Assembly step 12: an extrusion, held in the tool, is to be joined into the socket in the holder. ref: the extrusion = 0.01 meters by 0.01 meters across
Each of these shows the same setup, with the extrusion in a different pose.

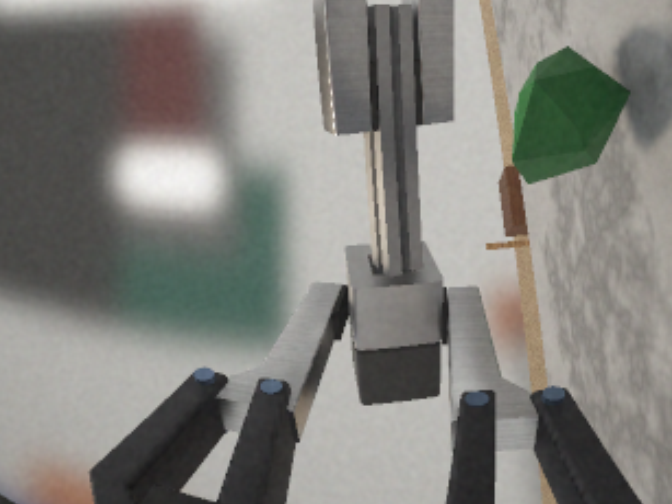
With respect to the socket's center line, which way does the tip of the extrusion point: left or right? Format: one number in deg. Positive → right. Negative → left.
3

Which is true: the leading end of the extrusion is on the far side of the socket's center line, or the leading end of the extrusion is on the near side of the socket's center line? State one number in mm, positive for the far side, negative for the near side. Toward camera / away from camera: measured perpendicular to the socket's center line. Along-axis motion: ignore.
-3.6

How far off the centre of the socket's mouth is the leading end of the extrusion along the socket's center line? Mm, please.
1.0 mm

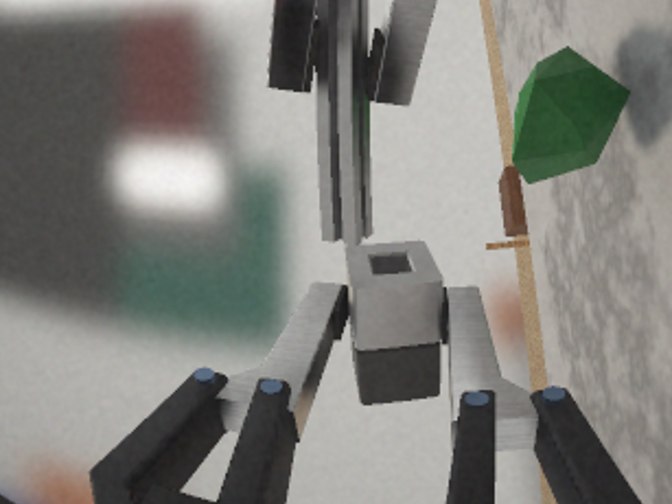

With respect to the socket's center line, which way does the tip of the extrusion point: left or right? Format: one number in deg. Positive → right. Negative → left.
0

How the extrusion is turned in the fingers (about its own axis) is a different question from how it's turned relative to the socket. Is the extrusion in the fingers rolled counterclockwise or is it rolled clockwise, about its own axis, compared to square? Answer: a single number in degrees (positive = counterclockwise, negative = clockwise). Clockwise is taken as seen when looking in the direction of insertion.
-33

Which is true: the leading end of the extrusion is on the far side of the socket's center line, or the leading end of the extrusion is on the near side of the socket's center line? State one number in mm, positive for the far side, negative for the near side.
-2.3

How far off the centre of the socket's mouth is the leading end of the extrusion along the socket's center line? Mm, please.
9.5 mm

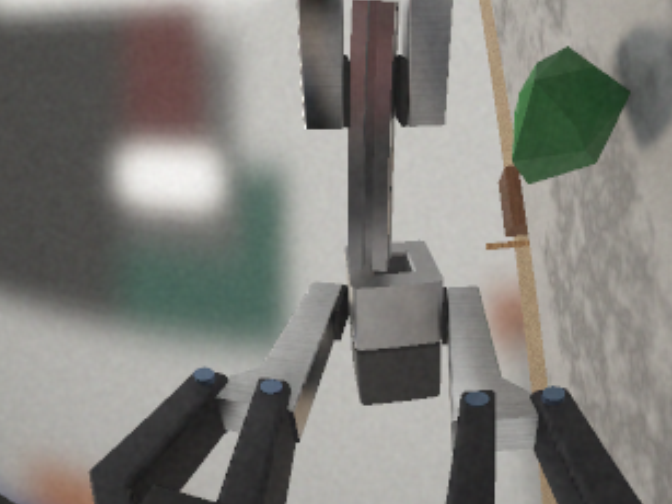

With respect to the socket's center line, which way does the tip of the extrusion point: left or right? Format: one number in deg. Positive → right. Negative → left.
-2

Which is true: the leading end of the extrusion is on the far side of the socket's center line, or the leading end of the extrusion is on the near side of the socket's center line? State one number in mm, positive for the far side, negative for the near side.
-2.6

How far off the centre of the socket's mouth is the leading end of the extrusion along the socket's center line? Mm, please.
2.3 mm

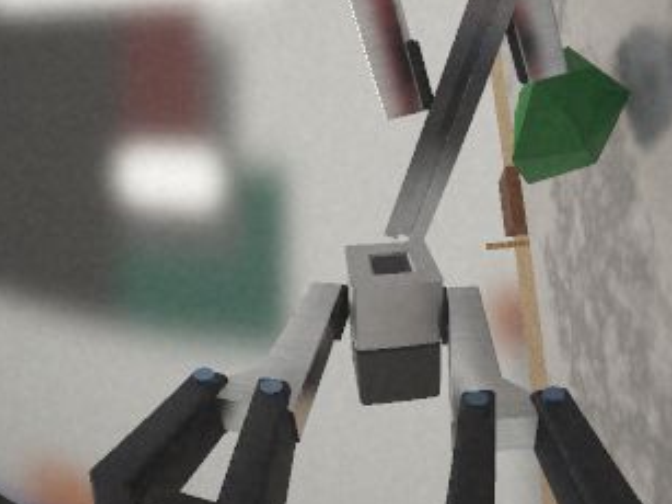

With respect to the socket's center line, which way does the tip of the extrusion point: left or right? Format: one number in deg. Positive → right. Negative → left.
-17

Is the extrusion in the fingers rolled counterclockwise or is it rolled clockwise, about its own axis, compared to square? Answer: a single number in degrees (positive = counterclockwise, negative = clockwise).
-4

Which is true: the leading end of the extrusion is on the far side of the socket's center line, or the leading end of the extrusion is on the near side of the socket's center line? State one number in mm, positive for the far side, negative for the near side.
-2.0

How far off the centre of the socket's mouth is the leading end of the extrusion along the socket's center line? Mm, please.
11.1 mm

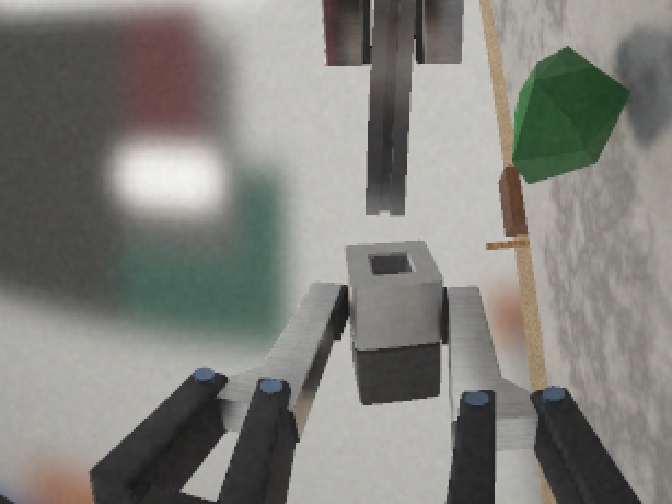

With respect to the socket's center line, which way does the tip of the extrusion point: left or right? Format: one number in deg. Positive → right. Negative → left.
-3

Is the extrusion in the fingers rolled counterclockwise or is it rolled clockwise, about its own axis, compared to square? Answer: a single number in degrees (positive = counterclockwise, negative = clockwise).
2

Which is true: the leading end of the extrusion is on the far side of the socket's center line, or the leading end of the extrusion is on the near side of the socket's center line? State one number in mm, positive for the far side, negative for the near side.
0.4

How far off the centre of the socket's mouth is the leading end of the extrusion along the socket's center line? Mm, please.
16.9 mm

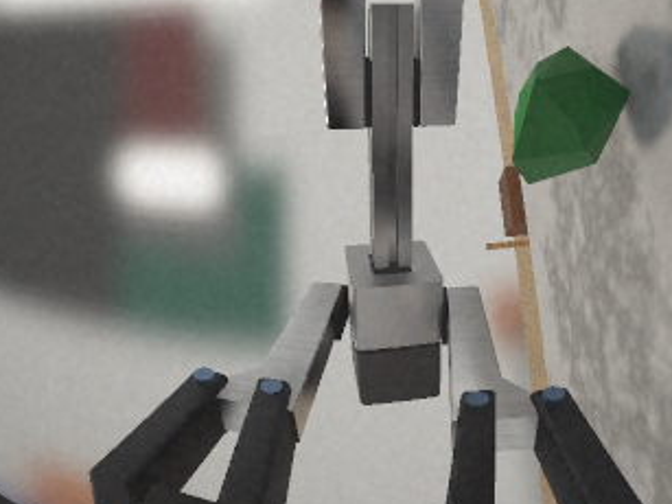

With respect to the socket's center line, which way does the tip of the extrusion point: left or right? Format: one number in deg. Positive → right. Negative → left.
0

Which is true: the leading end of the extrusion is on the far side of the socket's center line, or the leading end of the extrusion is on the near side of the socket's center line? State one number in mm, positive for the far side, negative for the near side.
0.0

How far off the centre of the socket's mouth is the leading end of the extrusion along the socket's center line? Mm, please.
1.6 mm

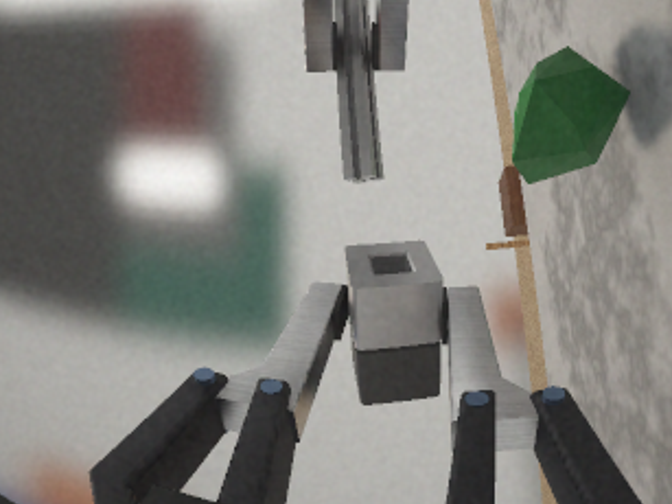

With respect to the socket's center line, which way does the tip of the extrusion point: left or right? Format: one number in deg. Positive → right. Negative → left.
5

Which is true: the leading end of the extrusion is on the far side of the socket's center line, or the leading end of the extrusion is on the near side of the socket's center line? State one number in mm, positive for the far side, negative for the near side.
30.8

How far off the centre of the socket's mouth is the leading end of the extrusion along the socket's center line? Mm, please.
13.5 mm

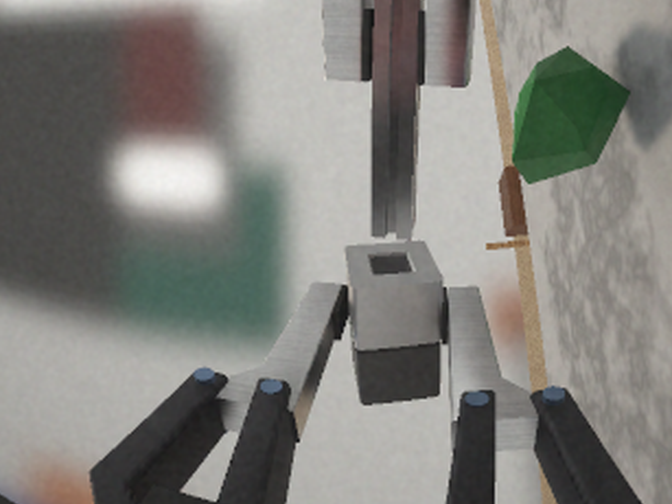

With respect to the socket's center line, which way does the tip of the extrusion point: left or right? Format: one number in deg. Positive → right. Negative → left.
-2

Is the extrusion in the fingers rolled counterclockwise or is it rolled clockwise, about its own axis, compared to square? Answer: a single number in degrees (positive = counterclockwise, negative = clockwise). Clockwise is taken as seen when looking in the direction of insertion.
6

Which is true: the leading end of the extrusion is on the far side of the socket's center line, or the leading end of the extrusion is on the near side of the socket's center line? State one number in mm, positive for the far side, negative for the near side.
-6.5

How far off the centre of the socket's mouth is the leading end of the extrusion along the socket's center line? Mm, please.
13.9 mm
